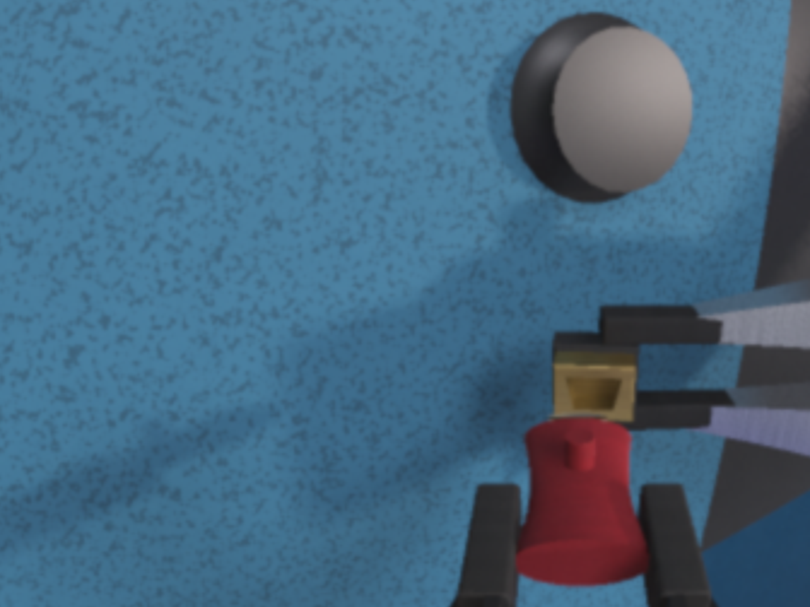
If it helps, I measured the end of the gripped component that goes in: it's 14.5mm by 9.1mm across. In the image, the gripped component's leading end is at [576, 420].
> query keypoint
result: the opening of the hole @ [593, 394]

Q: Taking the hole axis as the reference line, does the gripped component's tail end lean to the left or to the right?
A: Right

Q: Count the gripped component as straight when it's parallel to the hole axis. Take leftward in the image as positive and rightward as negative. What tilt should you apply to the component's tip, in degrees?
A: -4°

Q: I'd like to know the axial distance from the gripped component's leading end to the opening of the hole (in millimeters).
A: 10.1 mm

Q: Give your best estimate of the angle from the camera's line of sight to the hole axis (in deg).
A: 27°

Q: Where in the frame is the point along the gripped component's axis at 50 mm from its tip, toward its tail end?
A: [581, 548]

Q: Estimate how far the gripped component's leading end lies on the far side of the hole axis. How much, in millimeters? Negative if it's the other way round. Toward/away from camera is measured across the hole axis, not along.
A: 3.1

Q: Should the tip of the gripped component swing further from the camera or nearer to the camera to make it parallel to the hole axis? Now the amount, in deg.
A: 0°

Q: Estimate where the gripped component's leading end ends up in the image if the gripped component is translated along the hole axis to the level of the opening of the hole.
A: [578, 402]

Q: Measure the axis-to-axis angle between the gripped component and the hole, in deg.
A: 4°
